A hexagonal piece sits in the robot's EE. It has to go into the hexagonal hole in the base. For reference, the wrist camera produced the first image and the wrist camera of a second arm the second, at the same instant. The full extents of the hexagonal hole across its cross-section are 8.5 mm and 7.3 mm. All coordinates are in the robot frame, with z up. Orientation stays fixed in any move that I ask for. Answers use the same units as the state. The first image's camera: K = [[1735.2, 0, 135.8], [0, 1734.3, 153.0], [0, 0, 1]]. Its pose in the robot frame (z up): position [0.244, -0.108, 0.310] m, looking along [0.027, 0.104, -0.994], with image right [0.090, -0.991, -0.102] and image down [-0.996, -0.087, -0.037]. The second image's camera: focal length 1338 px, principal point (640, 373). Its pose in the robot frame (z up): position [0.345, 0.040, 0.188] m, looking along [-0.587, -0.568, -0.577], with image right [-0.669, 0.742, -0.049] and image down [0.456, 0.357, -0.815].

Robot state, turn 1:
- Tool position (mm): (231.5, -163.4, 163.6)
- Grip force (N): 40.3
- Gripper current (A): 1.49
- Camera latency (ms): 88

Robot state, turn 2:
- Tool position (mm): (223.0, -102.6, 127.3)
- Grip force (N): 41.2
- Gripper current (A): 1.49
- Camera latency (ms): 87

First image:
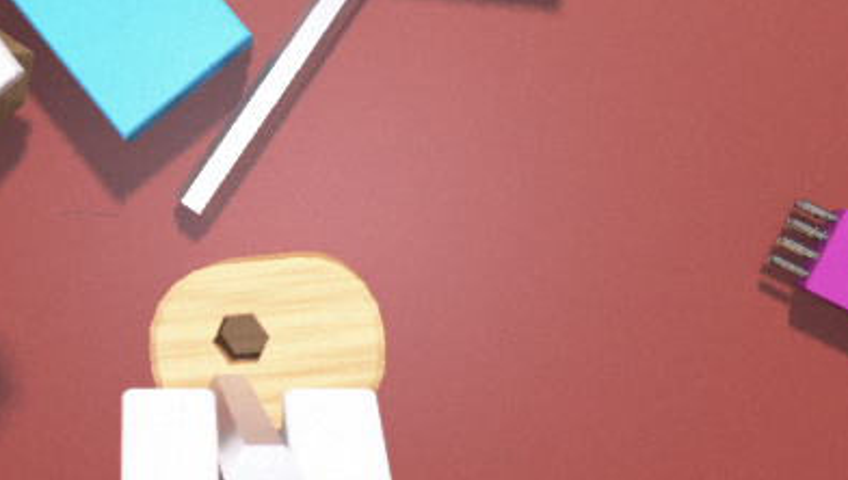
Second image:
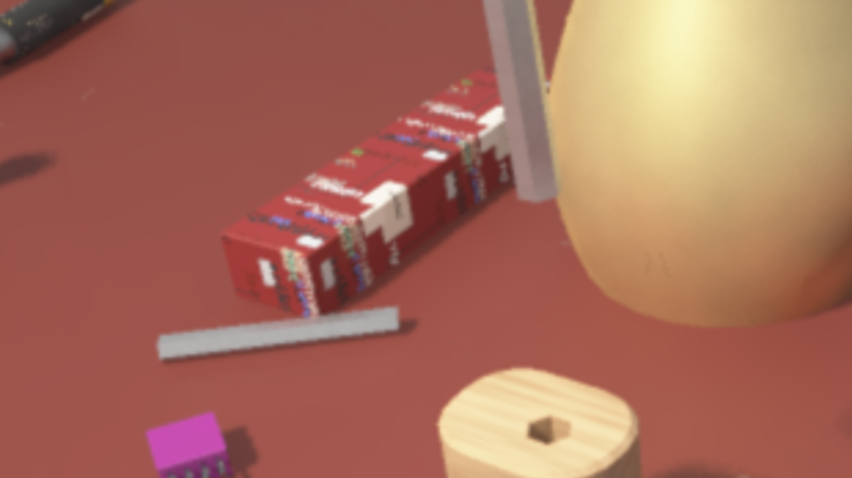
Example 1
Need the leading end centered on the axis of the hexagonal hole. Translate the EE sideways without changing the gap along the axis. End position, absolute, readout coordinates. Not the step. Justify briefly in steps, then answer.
Now at (223.0, -102.6, 127.3)
Move by (4.3, 0.8, 0.0)
x: 223.0 + 4.3 = 227.3
y: -102.6 + 0.8 = -101.8
z: 127.3 + 0.0 = 127.3
So: (227.3, -101.8, 127.3)
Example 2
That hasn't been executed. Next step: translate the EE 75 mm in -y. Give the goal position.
(223.0, -177.6, 127.3)
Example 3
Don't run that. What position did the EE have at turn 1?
(231.5, -163.4, 163.6)
